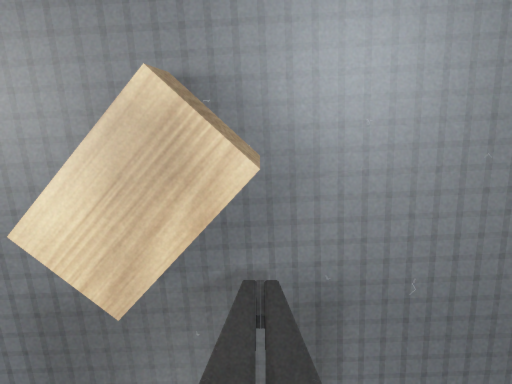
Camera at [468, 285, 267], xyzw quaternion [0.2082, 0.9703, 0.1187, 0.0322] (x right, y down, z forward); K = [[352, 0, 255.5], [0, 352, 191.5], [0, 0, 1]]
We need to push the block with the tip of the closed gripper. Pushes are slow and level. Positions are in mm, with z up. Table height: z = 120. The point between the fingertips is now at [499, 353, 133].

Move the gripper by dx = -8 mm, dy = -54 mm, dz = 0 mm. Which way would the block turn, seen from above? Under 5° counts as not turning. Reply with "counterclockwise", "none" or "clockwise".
counterclockwise
